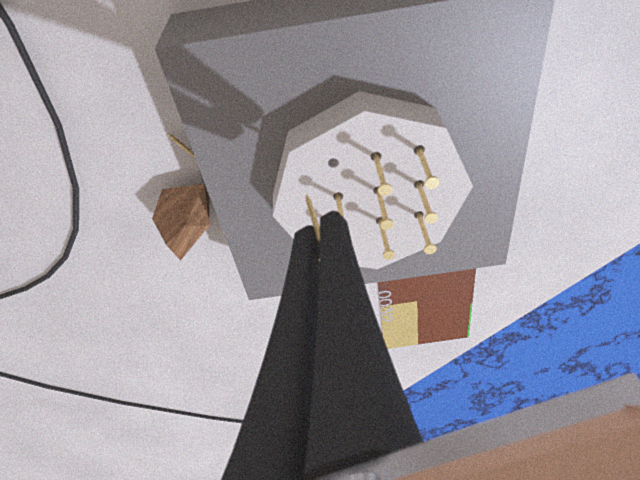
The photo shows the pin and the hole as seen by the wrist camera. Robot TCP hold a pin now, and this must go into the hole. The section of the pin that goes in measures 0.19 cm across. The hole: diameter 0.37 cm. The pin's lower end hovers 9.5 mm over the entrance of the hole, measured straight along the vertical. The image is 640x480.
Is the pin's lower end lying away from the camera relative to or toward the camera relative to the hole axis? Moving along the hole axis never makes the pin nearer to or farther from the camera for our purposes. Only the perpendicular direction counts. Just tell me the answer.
away
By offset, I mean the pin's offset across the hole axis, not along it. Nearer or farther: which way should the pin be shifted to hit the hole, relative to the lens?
Nearer
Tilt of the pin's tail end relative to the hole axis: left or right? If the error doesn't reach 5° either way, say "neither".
right
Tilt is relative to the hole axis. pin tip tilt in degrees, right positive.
-9
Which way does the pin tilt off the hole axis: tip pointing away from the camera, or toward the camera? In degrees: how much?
6° toward
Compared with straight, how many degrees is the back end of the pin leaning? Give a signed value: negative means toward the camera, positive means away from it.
+6°
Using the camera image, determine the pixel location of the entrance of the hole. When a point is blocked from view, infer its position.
(333, 163)
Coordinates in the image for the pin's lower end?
(306, 193)
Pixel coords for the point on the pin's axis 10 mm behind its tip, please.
(313, 215)
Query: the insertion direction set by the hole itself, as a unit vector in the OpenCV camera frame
[-0.07, -0.68, 0.73]
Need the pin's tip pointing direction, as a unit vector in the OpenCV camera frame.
[-0.23, -0.73, 0.64]
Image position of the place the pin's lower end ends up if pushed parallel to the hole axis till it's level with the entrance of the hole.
(305, 176)
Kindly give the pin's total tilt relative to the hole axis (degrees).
11
